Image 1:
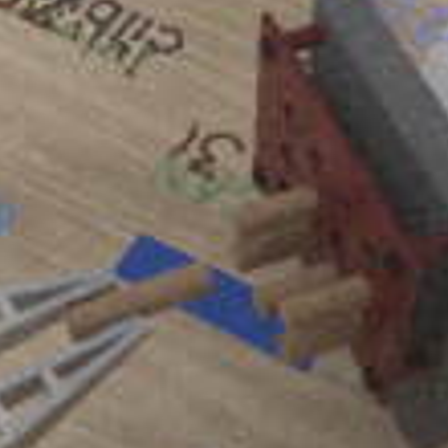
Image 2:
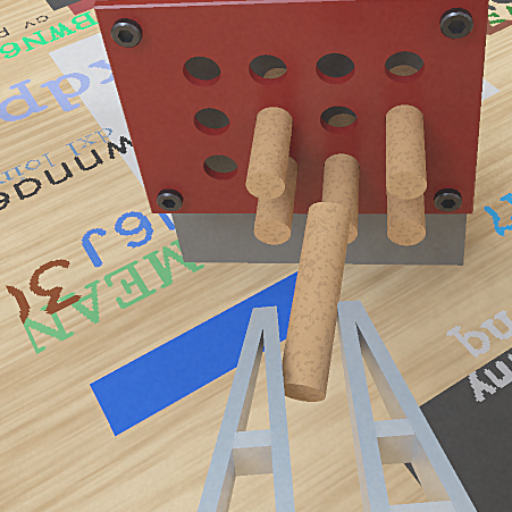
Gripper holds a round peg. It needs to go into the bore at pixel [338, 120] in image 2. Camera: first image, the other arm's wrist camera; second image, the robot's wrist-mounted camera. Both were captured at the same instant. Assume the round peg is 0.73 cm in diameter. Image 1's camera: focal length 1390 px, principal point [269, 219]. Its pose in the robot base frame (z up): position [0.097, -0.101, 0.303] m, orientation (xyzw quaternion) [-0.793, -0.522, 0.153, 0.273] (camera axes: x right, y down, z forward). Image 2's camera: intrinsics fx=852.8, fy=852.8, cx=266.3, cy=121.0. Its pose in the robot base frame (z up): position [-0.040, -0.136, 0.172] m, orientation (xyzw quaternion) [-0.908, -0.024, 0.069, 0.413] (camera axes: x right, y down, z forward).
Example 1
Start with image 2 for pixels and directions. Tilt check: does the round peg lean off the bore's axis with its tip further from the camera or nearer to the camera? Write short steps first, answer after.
Tip at [329, 213]
30 mm back along its center line: [302, 386]
If it were straight, that would be at [320, 367]
The difference has a component of 25.1 px further from the camera
At about 3.79 px/mm, that's 25.1 / 3.79 = 6.6 mm
Its rear end leans asin(6.6 / 30) = 13° that way, so its tip points nearer to the camera
=> nearer
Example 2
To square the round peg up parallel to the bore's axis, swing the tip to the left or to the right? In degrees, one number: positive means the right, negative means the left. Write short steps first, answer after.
Tip at [329, 213]
30 mm back along its center line: [302, 386]
If it were straight, that would be at [320, 367]
The difference has a component of 17.3 px to the left
At about 6.86 px/mm, that's 17.3 / 6.86 = 2.5 mm
Its rear end leans asin(2.5 / 30) = 5° that way, so its tip points to the right
=> -5
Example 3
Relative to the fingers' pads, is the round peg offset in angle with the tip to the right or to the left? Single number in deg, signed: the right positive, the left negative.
14
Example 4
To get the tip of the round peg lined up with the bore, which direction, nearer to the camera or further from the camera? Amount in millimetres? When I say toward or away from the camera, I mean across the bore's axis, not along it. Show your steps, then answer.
Image 2: tip at [329, 213], bore at [338, 120]
Image 1: tip at [210, 274], bore at [337, 244]
Let g be the gap along the axis, d the offset away from image 2's camera, and s the offset to the right in image 2
s ≈ -0.6 mm
In image 2 it looks 15.8 mm out along the axis: 0.66 g + 0.75 d = 15.8
In image 1 it looks 26.8 mm out along the axis: 0.95 g + 0.28 d - 0.14 s = 26.8
Solving: g = 29.6 mm, d = -5.0 mm
=> 5.0 mm further
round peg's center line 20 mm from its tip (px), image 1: [119, 308]
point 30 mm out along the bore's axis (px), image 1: [208, 289]
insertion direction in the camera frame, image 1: [0.91, -0.31, 0.27]
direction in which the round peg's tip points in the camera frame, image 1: [0.94, -0.34, 0.04]
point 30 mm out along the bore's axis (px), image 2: [332, 234]
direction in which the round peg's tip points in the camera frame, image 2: [0.18, -0.80, 0.57]
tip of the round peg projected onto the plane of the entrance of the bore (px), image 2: [336, 101]
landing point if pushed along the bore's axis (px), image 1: [339, 230]
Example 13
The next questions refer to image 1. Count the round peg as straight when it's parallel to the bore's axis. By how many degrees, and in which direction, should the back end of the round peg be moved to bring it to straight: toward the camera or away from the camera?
14°, toward the camera
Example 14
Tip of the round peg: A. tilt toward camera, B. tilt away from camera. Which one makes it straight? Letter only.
B
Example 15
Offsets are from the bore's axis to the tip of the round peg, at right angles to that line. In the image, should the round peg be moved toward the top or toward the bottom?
Bottom
